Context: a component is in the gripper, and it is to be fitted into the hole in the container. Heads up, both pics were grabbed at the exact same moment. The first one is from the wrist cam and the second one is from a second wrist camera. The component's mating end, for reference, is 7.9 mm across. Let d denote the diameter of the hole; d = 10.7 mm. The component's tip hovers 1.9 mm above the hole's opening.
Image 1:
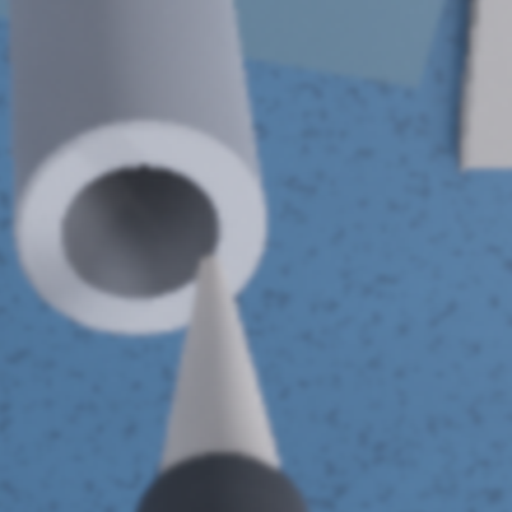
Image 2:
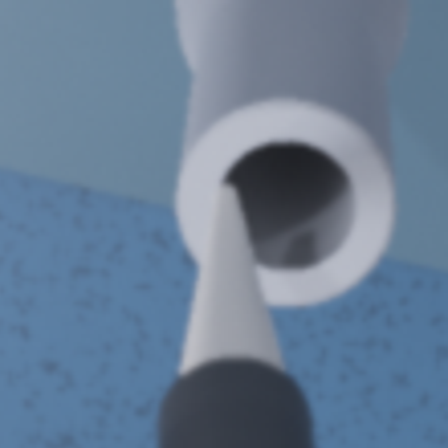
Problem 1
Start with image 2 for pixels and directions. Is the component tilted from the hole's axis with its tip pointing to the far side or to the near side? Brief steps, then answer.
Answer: Tip at x=225, y=194
30 mm back along its center line: x=234, y=414
If it were straight, that would be at x=210, y=368
The difference has a component of 46.3 px to the far side
At about 14.38 px/mm, that's 46.3 / 14.38 = 3.2 mm
Its tail end leans asin(3.2 / 30) = 6° that way, so its tip points to the near side
So: near side
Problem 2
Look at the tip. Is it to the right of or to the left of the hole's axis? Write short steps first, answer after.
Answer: Tip at x=225, y=194, hole at x=286, y=205
Gap along the axis ≈ 1.9 mm
Pushed straight in, it lands at x=226, y=185
Its miss has a component of 61.1 px left
Scale that way ≈ 13.23 px/mm
Offset = 61.1 / 13.23 = 4.6 mm
So: left
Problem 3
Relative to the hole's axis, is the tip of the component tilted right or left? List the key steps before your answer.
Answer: Tip at x=225, y=194
30 mm back along its center line: x=234, y=414
If it were straight, that would be at x=210, y=368
The difference has a component of 26.6 px right
At about 15.52 px/mm, that's 26.6 / 15.52 = 1.7 mm
Its tail end leans asin(1.7 / 30) = 3° that way, so its tip points left
So: left
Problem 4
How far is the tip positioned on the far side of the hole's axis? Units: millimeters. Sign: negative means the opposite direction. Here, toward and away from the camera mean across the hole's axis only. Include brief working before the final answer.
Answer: Image 2: tip at x=225, y=194, hole at x=286, y=205
Image 1: tip at x=211, y=266, hole at x=140, y=232
Let g be the gap along the axis, d the offset away from image 2's camera, and s the offset to the right in image 2
s ≈ -4.6 mm
In image 2 it looks -0.7 mm out along the axis: 0.37 g + 0.93 d + 0.03 s = -0.7
In image 1 it looks 2.6 mm out along the axis: 0.55 g - 0.83 d - 0.1 s = 2.6
Solving: g = 1.9 mm, d = -1.3 mm
So: -1.3
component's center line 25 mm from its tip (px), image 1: x=219, y=470
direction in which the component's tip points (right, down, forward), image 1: [0.00, -0.31, 0.95]
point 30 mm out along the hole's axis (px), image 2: x=281, y=379
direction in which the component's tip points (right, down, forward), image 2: [0.00, -0.31, 0.95]
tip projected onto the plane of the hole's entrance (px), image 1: x=209, y=250
